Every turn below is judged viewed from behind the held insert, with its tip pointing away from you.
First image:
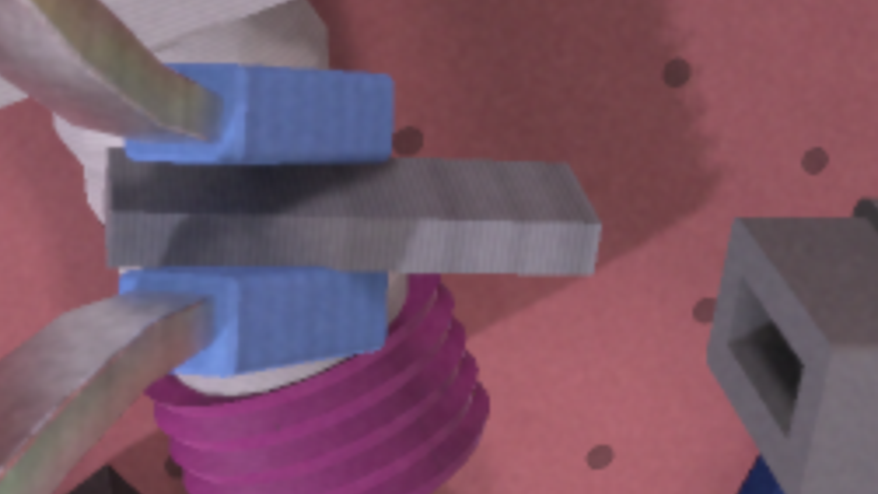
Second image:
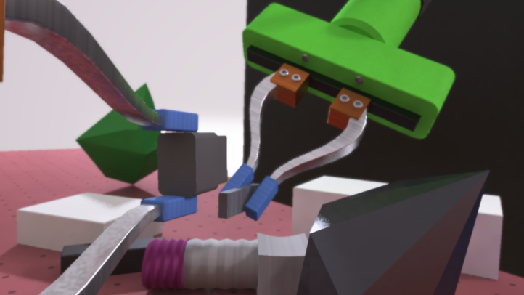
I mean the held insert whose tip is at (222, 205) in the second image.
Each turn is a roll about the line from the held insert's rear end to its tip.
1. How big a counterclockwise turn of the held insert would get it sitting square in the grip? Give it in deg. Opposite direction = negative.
+23
